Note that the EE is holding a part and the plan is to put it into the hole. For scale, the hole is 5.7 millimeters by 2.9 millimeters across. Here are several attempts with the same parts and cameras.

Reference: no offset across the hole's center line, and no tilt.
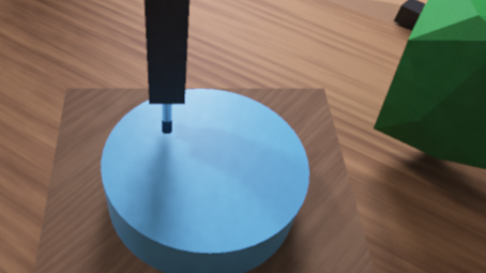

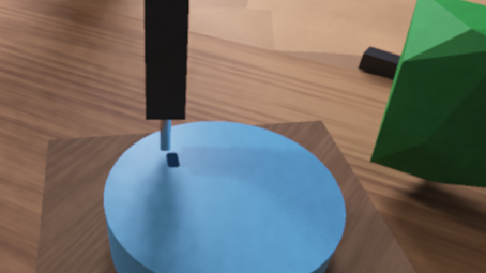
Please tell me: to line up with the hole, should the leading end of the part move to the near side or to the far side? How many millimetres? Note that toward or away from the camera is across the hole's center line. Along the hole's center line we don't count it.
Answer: 1.3 mm to the near side

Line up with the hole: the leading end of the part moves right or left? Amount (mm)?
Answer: 1.9 mm right

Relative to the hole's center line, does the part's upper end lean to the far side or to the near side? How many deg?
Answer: 16° to the far side

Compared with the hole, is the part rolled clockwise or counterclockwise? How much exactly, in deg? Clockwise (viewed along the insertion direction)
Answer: 7° clockwise

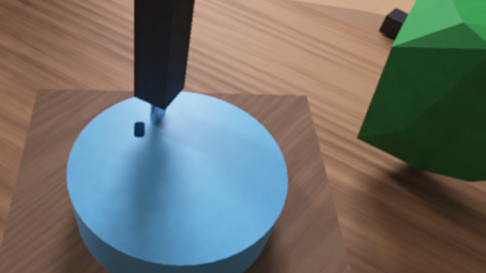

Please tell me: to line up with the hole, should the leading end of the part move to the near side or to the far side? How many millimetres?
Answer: 4.1 mm to the near side

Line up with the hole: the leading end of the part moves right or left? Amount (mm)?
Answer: 4.8 mm left

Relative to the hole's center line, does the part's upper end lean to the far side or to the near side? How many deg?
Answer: 1° to the far side

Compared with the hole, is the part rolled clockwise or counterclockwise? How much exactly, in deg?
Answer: 30° clockwise
